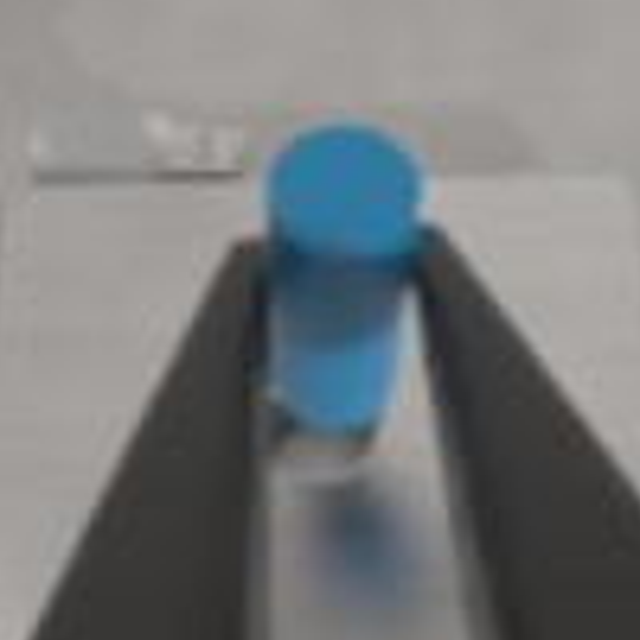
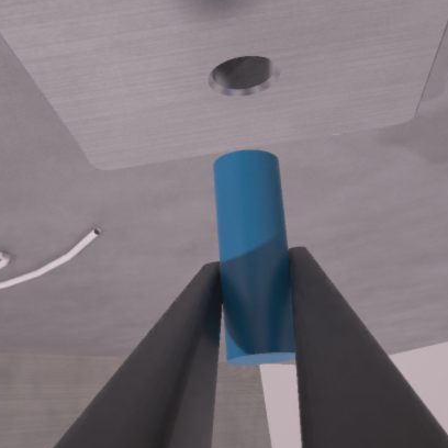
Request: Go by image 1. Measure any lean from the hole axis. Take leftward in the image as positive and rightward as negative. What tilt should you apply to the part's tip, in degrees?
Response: -4°
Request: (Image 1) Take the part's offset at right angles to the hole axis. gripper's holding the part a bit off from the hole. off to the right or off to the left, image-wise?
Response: to the right
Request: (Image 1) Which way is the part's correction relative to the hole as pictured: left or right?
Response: Left
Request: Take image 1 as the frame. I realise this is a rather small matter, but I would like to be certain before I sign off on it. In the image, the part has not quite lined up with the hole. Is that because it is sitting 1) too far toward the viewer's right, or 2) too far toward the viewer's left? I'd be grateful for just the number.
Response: 1
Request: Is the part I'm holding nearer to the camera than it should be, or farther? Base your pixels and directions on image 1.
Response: It's nearer than it should be.
